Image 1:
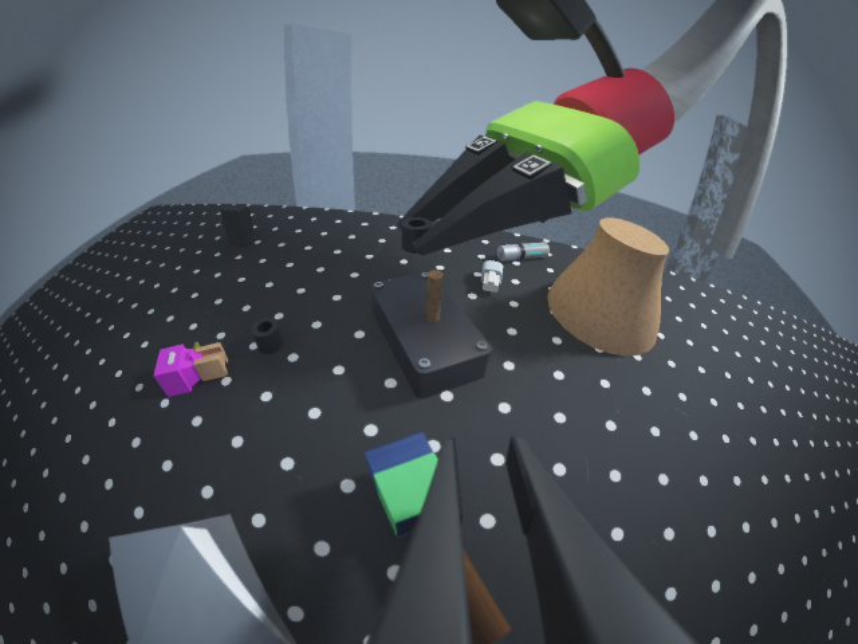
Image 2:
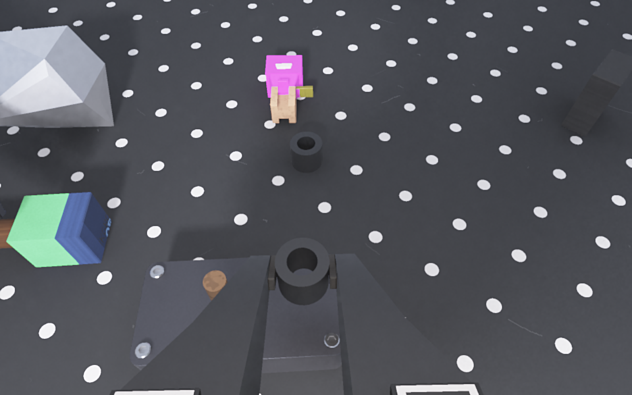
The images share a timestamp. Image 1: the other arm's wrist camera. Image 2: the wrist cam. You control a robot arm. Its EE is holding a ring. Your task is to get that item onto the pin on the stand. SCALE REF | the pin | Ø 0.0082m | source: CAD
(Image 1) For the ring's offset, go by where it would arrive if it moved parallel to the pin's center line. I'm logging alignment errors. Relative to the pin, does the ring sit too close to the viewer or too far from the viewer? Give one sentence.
It sits too far from the viewer.
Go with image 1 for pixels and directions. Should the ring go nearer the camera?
Yes
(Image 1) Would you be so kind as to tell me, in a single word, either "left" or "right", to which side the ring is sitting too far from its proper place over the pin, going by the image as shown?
left
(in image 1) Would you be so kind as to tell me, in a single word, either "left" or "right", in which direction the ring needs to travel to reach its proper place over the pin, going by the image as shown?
right
